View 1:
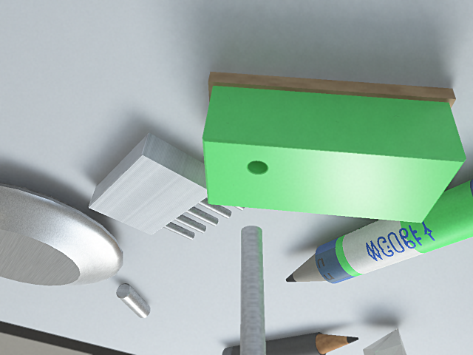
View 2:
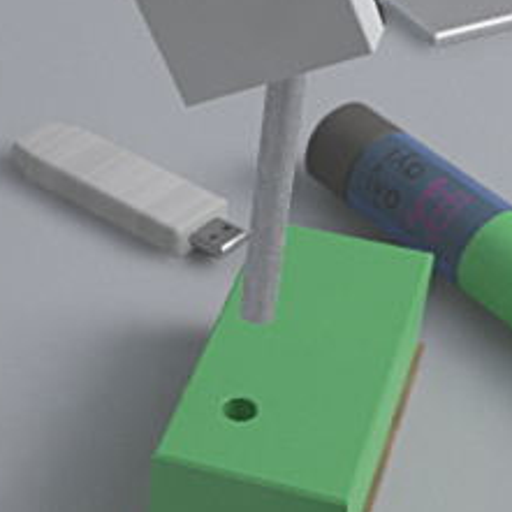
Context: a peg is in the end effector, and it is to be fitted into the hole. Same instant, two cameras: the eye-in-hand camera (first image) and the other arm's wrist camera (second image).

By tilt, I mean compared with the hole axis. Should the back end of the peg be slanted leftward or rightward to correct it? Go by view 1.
It should be slanted leftward.

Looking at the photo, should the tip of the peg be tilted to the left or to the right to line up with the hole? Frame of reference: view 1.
To the right.

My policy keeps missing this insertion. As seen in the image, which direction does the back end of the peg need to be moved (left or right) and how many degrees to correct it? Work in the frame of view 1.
Left, 5 degrees

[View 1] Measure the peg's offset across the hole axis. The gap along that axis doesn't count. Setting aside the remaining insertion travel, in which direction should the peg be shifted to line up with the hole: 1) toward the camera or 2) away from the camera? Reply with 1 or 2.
1

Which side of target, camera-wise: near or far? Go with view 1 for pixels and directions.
Far.

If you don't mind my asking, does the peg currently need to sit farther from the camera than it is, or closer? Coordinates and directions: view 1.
closer
